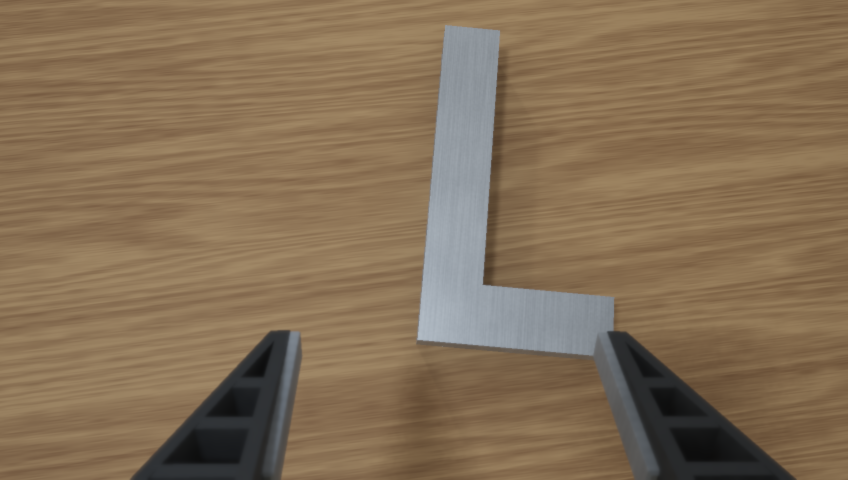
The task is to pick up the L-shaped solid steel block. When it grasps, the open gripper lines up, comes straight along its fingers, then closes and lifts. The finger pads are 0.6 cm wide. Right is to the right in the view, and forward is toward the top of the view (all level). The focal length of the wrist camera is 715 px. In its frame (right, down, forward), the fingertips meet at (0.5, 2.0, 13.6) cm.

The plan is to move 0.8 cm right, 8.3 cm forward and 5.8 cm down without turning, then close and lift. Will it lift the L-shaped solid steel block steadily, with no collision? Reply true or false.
false

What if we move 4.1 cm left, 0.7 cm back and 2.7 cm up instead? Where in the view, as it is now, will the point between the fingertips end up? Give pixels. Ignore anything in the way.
(186, 375)

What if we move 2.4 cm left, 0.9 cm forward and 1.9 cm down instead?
(334, 310)

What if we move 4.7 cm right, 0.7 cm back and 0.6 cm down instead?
(685, 384)
